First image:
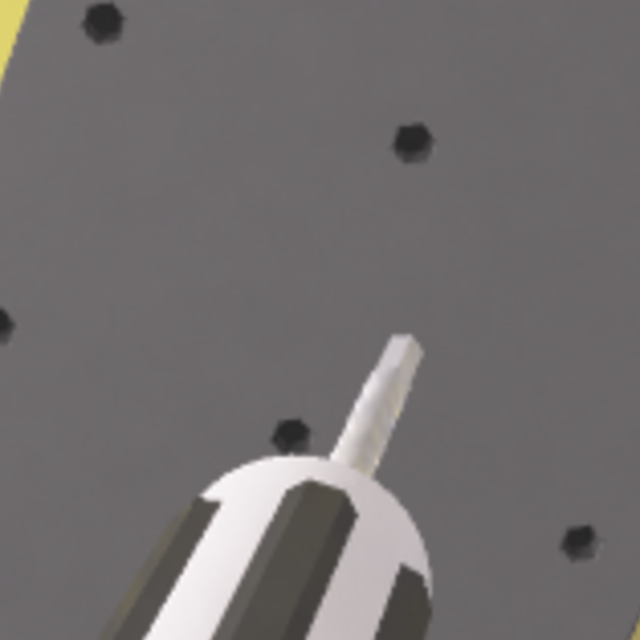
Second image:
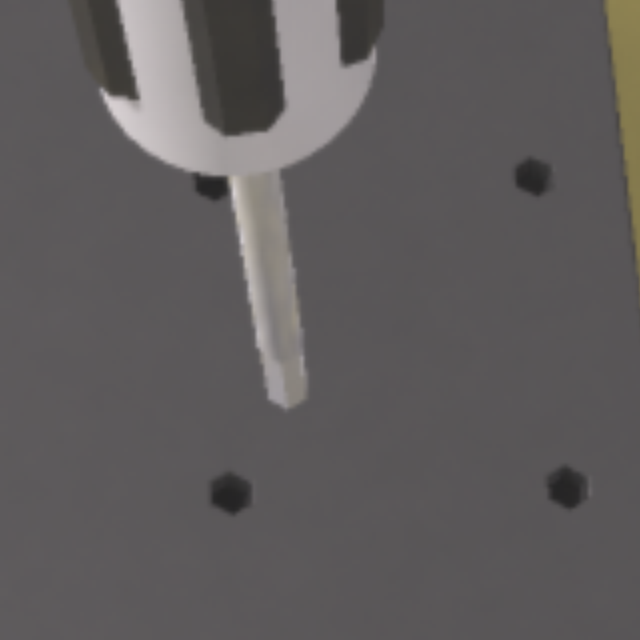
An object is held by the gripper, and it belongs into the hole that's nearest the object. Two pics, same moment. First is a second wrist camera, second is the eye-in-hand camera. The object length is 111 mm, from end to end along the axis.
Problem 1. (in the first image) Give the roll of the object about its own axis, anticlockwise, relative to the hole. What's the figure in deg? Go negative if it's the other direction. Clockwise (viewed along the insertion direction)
-3
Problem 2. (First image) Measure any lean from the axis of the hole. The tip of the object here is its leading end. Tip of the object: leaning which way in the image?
Right
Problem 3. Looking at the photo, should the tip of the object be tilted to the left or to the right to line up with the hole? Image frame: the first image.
To the left.
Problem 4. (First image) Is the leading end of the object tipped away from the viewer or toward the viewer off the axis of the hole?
Away
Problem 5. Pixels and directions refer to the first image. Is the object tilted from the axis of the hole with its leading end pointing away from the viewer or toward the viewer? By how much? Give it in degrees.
Away, 4°
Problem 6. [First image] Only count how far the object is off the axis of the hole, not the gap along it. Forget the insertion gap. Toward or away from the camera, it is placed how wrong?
Too far away from the camera
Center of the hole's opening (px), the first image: (414, 144)
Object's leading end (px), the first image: (403, 352)
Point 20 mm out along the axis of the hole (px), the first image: (421, 203)
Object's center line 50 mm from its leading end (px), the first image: (313, 551)
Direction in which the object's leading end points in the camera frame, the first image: [0.13, -0.35, 0.93]
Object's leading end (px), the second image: (287, 390)
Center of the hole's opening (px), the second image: (232, 492)
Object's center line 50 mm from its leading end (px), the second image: (242, 92)
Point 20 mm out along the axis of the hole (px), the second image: (252, 413)
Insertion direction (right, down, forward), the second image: [0.00, 0.41, 0.91]
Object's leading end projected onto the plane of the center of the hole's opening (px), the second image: (239, 560)
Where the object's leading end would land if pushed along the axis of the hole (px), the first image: (391, 207)
